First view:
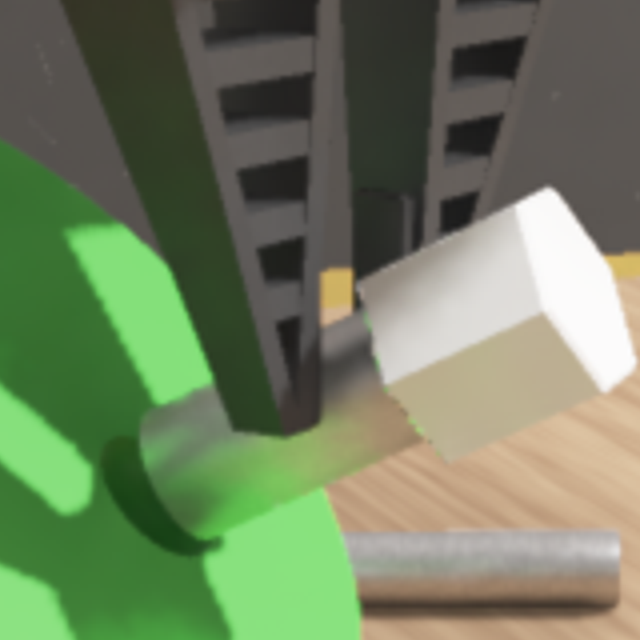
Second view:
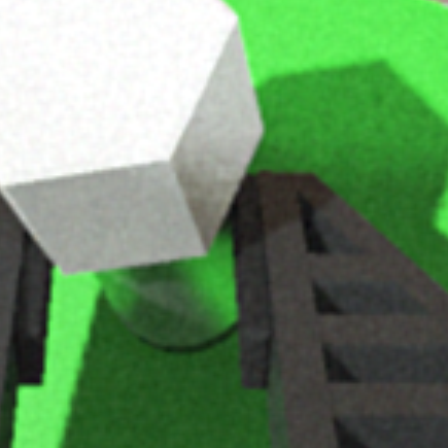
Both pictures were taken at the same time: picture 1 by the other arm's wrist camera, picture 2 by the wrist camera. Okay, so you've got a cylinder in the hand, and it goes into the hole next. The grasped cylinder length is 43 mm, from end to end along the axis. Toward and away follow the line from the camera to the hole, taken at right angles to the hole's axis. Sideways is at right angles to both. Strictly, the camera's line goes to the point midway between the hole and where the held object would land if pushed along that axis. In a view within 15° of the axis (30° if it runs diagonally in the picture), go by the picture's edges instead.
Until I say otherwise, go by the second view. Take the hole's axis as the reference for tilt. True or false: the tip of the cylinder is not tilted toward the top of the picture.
True
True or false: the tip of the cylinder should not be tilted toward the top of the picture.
False
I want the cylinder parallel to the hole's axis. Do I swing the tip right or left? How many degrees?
Left, 6°
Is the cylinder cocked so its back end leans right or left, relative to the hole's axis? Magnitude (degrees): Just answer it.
Left, 6°
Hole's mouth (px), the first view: (157, 496)
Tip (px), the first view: (182, 473)
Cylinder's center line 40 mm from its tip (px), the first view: (552, 300)
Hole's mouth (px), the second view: (183, 280)
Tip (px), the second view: (180, 276)
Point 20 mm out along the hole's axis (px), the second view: (170, 251)
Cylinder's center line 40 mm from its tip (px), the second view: (83, 62)
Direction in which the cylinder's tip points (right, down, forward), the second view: [0.17, 0.40, 0.90]
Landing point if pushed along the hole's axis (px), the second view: (182, 281)
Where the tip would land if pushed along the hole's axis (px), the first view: (157, 495)
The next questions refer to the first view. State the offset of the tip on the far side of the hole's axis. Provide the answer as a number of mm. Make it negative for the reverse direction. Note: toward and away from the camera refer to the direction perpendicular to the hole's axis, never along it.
0.1
